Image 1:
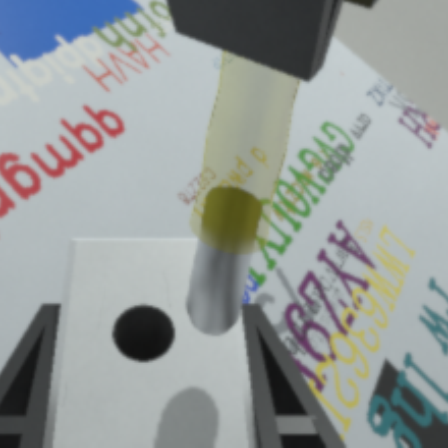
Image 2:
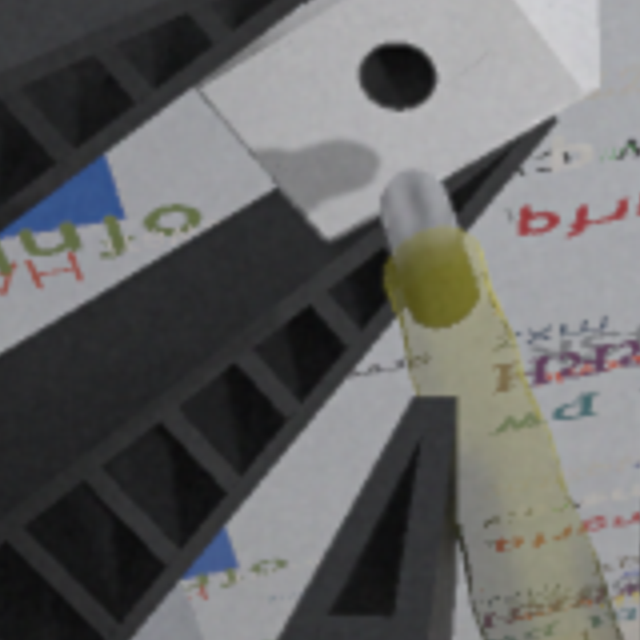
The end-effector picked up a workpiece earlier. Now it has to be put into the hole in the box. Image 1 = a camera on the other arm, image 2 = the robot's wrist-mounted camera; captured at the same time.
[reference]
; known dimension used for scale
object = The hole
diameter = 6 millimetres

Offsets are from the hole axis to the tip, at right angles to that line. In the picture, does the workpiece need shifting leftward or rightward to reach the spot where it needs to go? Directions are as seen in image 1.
It needs shifting leftward.

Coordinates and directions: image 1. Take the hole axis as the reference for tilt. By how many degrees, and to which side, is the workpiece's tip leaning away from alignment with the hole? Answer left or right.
8.3 degrees, left

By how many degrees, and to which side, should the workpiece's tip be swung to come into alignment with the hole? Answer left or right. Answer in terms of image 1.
8.3 degrees, right

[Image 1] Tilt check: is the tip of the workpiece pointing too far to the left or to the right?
left

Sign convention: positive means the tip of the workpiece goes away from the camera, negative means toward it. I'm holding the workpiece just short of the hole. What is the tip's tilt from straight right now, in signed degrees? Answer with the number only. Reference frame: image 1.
-15.2

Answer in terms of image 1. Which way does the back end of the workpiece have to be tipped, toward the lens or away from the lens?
Toward the lens

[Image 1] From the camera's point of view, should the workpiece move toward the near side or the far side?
Toward the far side.
